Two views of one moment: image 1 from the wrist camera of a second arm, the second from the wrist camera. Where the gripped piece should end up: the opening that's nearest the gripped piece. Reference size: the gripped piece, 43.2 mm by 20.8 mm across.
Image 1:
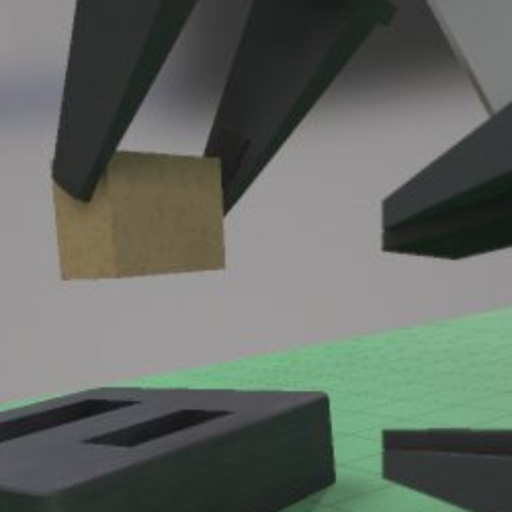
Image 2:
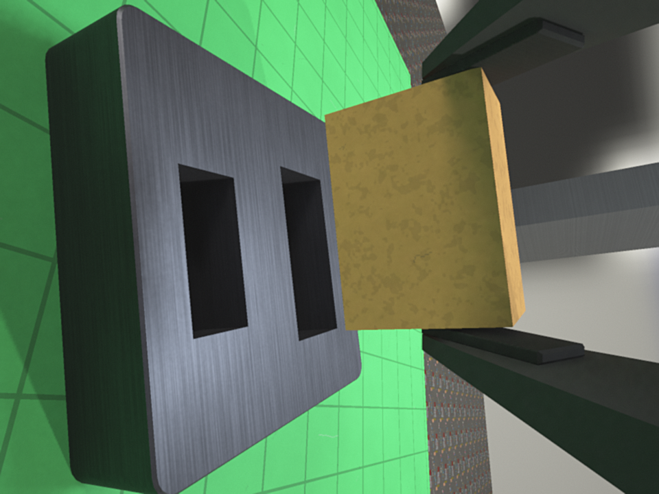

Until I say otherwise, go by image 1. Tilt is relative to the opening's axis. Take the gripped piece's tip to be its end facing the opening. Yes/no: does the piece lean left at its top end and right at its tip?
no
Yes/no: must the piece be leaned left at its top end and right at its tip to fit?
yes
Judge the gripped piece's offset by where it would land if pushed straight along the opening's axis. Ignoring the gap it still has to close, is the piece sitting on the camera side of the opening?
Yes
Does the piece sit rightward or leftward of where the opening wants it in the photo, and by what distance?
Rightward, 2 mm
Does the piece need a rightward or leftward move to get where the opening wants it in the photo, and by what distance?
Leftward, 2 mm
